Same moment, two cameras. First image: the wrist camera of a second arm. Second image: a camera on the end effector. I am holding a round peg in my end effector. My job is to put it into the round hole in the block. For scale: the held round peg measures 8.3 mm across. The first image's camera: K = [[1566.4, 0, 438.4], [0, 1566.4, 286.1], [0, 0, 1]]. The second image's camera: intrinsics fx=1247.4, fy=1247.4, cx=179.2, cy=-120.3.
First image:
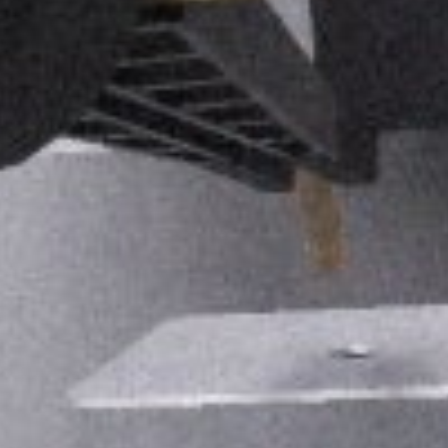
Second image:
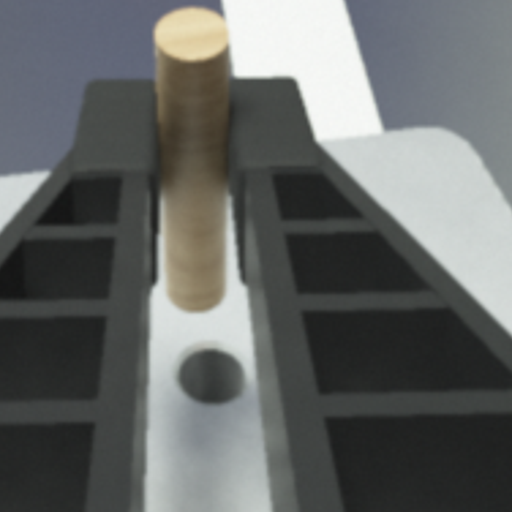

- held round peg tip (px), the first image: [329, 269]
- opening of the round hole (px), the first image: [353, 352]
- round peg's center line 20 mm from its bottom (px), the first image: [312, 177]
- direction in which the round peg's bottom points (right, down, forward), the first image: [0.16, 0.94, 0.29]
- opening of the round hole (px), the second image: [212, 372]
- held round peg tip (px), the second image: [196, 286]
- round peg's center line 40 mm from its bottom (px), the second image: [192, 63]
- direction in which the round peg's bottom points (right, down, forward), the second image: [0.02, 0.82, 0.58]
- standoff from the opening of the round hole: 18.5 mm
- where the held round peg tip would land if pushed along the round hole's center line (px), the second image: [191, 383]
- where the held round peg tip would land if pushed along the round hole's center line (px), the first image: [337, 355]
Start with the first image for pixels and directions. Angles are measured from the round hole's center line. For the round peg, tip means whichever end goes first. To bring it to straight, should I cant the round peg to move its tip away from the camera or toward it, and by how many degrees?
Tip toward the camera, 5°
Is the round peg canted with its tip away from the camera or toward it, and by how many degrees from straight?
Tip away from the camera, 5°
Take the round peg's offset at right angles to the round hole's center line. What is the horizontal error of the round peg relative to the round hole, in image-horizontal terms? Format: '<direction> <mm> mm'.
left 3.5 mm
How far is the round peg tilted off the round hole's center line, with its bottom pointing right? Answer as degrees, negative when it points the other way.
5
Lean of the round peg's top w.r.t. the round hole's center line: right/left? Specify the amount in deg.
left, 5°
